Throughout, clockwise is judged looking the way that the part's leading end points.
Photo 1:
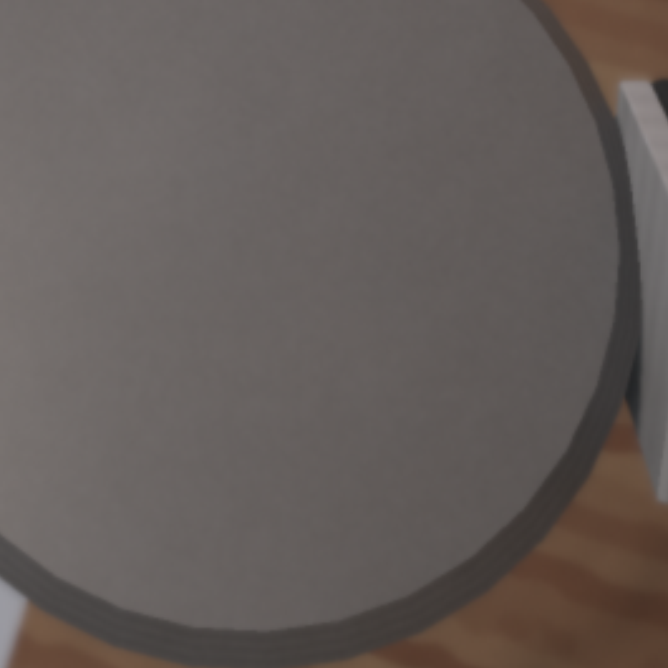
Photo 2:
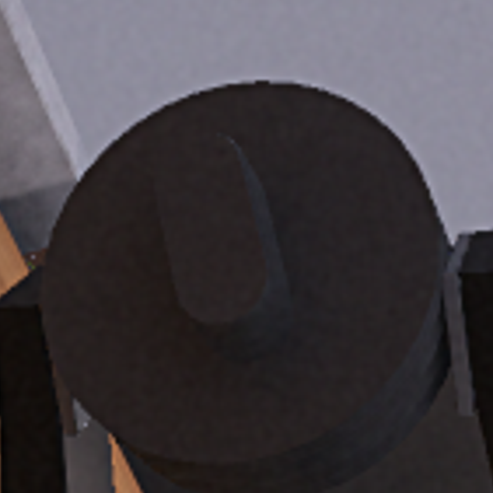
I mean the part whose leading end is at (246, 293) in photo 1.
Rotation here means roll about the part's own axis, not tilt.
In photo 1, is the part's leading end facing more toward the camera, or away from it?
Away
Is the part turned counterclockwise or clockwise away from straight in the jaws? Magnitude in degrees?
Clockwise, 15.3 deg
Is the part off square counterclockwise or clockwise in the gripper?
Clockwise
